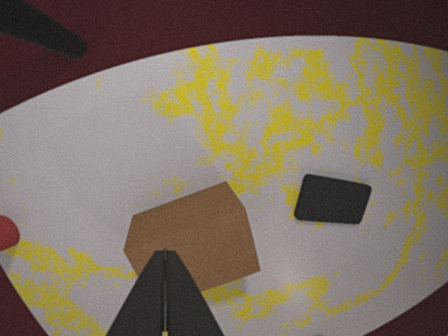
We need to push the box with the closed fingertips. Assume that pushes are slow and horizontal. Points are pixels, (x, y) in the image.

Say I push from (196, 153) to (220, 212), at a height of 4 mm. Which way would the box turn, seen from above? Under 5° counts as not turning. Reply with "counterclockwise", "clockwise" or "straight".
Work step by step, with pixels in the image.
In the image, it goes mostly down.
The center of mass is at (192, 241). Projected to the push's height, it's at (189, 226).
The push's line passes right of the center of mass.
Pushing down, right of the center of mass, turns it clockwise.
Answer: clockwise
